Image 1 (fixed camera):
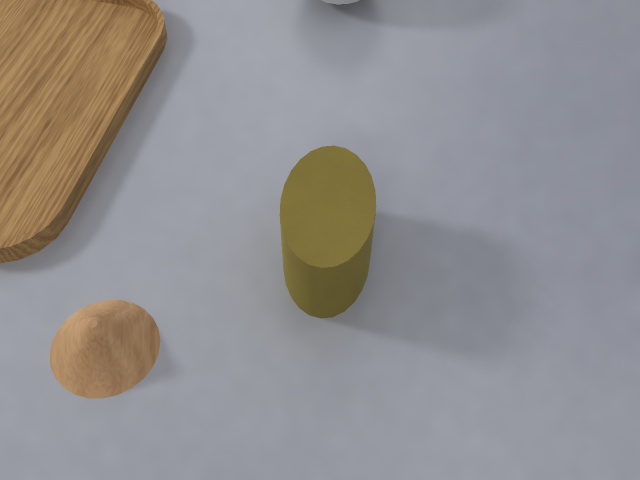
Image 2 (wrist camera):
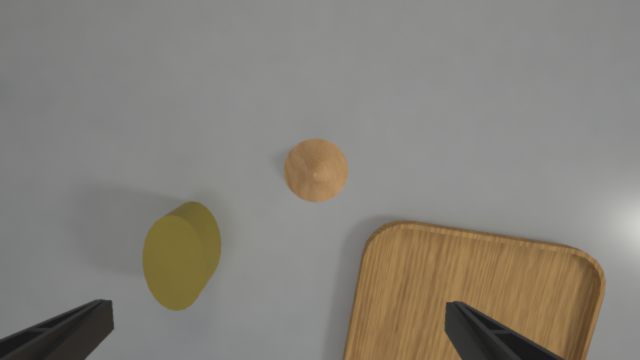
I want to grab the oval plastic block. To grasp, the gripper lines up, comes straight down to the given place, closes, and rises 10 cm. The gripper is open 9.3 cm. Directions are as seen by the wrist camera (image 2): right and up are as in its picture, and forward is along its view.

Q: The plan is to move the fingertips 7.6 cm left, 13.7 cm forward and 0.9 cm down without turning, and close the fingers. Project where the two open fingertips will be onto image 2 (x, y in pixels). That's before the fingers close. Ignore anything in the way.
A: (107, 253) and (255, 254)

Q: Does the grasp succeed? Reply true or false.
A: true
